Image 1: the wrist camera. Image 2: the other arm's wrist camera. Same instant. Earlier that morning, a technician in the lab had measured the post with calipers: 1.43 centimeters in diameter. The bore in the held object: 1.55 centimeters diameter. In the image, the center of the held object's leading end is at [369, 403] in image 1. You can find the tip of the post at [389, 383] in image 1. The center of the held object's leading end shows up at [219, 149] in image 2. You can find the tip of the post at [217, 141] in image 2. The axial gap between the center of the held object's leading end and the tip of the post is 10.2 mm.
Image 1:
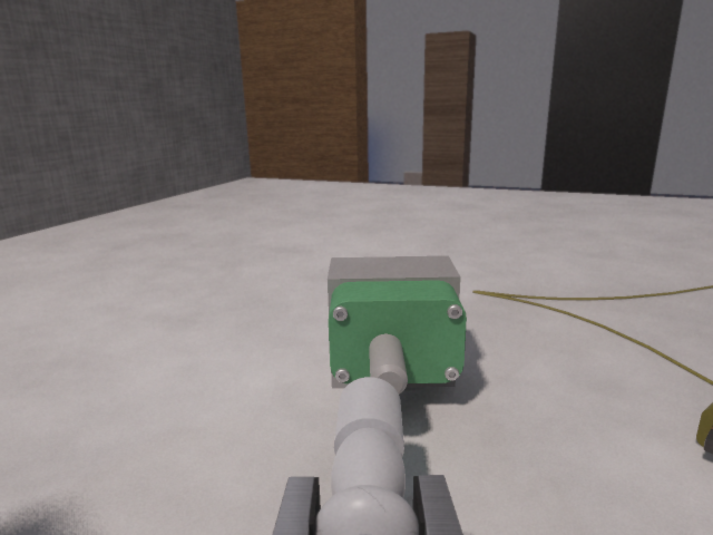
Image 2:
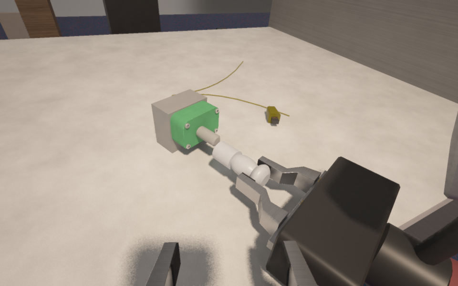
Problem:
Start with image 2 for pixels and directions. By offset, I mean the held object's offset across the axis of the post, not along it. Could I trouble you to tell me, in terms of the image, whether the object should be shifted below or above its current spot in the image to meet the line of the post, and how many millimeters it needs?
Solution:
Above, 7 mm

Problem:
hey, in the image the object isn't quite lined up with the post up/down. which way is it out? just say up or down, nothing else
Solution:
down

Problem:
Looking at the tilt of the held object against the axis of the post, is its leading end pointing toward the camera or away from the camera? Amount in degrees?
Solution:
Away, 1°

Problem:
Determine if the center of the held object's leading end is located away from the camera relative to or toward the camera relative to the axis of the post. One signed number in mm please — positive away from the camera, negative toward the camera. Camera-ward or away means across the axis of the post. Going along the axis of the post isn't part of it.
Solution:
-4

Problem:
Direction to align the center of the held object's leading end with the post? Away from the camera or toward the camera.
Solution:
Away
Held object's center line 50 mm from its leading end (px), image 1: [367, 511]
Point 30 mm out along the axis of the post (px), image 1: [394, 433]
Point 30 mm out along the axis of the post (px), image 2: [237, 153]
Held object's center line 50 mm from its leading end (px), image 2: [254, 173]
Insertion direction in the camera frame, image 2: [-0.75, -0.45, 0.50]
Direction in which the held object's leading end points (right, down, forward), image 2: [-0.72, -0.46, 0.52]
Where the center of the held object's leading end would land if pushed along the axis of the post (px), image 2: [212, 145]
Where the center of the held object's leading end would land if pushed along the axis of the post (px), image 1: [369, 388]

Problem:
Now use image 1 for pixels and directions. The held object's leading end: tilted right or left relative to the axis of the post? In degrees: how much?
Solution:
Right, 2°
